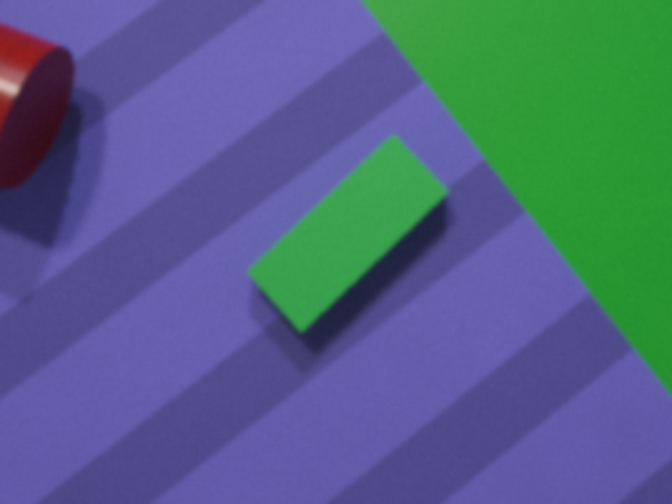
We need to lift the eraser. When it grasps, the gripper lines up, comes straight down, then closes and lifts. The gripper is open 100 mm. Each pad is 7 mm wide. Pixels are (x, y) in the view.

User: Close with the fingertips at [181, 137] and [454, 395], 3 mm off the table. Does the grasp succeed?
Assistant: Yes.
